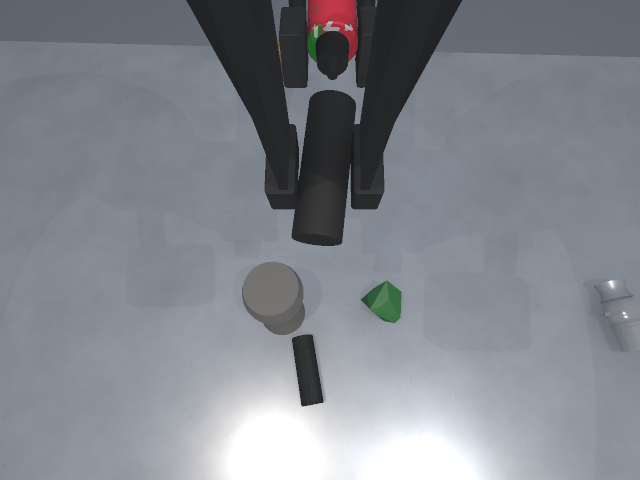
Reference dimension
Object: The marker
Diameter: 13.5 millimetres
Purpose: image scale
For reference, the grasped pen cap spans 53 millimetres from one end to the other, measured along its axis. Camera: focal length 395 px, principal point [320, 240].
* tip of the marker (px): [332, 75]
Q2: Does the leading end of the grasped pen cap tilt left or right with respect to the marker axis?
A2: right
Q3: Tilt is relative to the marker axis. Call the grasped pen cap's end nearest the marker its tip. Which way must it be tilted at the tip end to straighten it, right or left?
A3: left
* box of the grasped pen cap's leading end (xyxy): [309, 89, 356, 116]
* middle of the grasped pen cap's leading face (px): [332, 103]
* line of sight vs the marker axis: 41°
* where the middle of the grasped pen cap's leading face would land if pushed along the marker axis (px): [332, 80]
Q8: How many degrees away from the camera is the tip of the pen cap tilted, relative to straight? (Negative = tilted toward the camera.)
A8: -14°
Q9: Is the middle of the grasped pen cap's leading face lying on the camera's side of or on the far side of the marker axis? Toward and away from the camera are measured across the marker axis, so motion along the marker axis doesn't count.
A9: far side
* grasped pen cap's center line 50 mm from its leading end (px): [317, 232]
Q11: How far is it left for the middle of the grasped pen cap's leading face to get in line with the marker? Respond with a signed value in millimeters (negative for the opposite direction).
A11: 0.0
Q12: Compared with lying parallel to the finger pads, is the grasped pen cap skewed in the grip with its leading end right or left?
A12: right
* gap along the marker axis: 12.2 mm
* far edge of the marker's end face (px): [332, 80]
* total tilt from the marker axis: 15°
